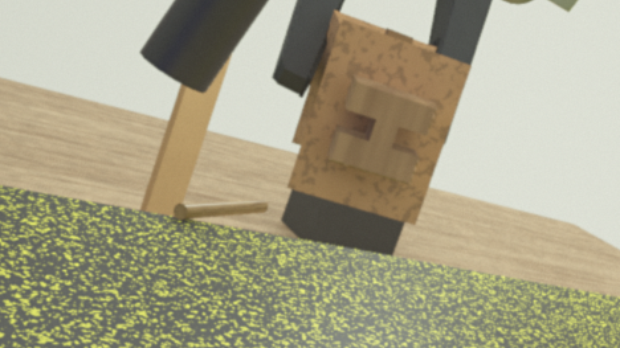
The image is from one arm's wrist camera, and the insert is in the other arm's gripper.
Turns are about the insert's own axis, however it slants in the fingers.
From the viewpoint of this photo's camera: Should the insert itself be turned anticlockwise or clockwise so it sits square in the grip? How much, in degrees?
clockwise, 8.5°
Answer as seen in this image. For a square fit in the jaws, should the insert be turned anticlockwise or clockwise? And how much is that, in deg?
clockwise, 8.5°
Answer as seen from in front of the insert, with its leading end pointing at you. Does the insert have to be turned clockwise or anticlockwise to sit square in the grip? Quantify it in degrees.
clockwise, 8.5°
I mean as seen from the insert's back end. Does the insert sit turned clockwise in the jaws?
yes
